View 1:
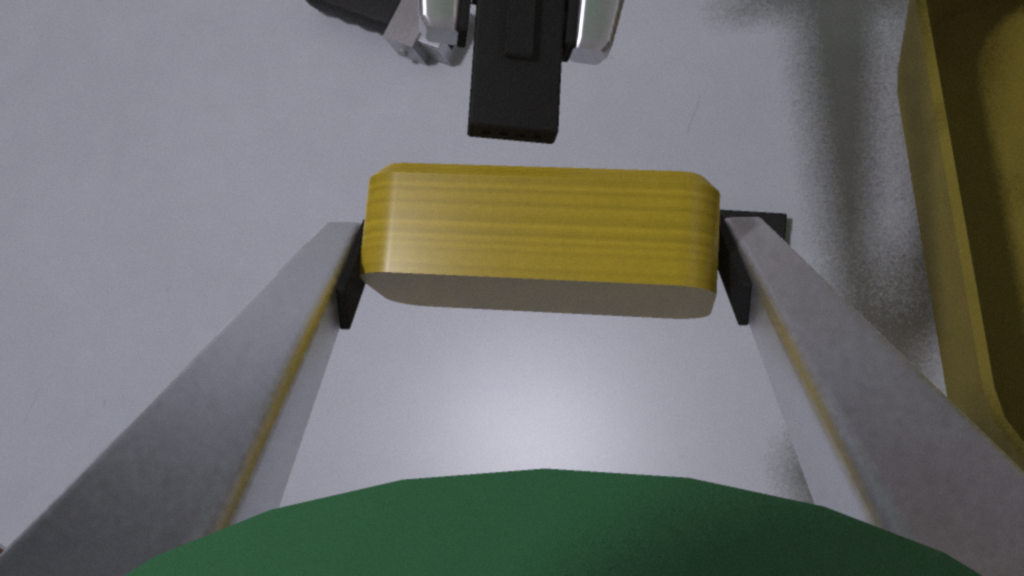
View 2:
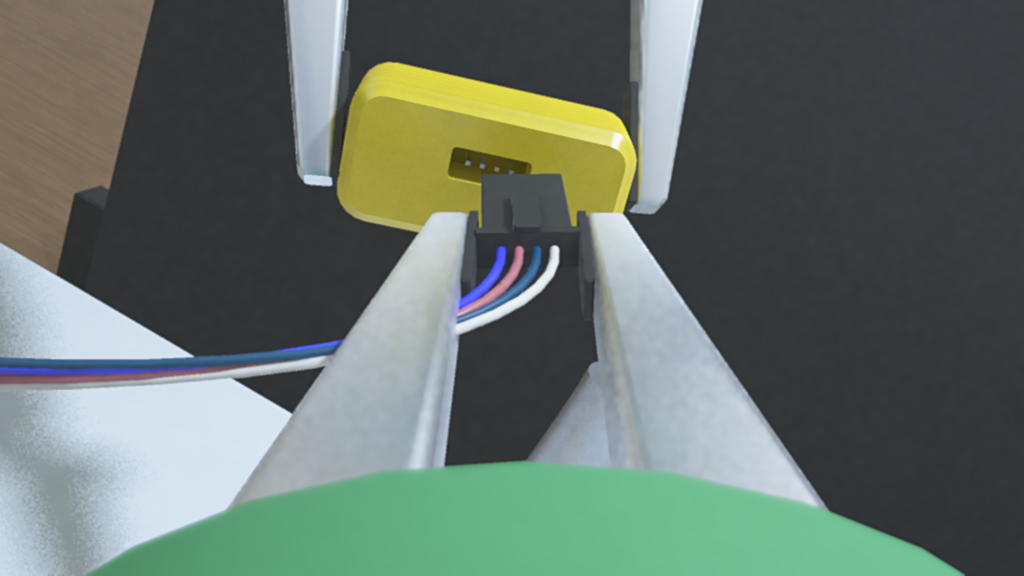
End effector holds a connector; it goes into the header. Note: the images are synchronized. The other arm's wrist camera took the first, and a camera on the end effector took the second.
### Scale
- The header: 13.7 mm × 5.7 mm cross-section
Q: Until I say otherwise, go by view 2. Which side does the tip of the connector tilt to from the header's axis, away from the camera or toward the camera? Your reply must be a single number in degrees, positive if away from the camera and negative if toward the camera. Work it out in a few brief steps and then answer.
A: Tip at (521, 187)
20 mm back along its center line: (526, 239)
If it were straight, that would be at (524, 233)
The difference has a component of 6.2 px away from the camera
At about 6.47 px/mm, that's 6.2 / 6.47 = 1.0 mm
Its tail end leans asin(1.0 / 20) = 3° that way, so its tip points toward the camera
Final answer: -3

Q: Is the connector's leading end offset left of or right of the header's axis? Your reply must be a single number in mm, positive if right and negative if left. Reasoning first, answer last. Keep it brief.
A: Tip at (521, 187), header at (489, 170)
Gap along the axis ≈ 7.4 mm
Pushed straight in, it lands at (520, 173)
Its miss has a component of 30.8 px right
Scale that way ≈ 5.95 px/mm
Offset = 30.8 / 5.95 = 5.2 mm
Final answer: 5.2

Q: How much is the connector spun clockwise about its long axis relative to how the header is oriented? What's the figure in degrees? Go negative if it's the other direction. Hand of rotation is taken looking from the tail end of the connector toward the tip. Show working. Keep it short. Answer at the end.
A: Across its tip, its midline runs from (481, 188) to (561, 187)
Matched to the header, that would run from (482, 179) to (560, 195)
So it's rolled about 13° counterclockwise
Final answer: -13

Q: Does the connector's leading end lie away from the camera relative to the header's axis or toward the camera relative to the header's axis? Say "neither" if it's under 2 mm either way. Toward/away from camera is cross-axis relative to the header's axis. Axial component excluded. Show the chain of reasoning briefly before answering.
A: View 2: tip at (521, 187), header at (489, 170)
View 1: tip at (512, 134), header at (544, 185)
Let g be the gap along the axis, d the offset away from view 2's camera, and s the offset to the right in view 2
s ≈ 5.2 mm
In view 2 it looks 2.6 mm out along the axis: 0.31 g + 0.95 d - 0.05 s = 2.6
In view 1 it looks 7.0 mm out along the axis: 0.96 g - 0.29 d + 0.04 s = 7.0
Solving: g = 7.3 mm, d = 0.6 mm
Final answer: neither

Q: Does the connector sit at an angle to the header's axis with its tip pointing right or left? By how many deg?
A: 1° left
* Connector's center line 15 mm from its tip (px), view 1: (517, 40)
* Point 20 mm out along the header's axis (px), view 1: (553, 56)
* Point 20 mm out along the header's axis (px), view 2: (488, 211)
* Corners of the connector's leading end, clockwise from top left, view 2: (480, 173), (561, 172), (561, 201), (481, 202)
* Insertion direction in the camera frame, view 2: [-0.02, -0.42, 0.91]
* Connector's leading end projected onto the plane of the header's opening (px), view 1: (508, 183)

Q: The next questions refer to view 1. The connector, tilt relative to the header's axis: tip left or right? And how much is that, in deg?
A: 1° right

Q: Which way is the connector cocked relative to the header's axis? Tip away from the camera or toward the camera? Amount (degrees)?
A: 3° toward

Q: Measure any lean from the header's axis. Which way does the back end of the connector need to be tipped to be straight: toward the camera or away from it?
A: The back end needs to be tipped toward the camera.
